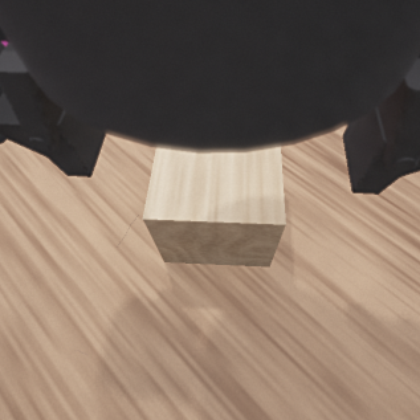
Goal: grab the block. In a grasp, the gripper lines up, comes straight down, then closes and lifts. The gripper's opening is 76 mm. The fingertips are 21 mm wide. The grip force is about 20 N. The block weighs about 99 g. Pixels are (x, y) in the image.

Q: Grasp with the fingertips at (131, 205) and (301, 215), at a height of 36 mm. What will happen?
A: It's held firmly, and lifts cleanly.
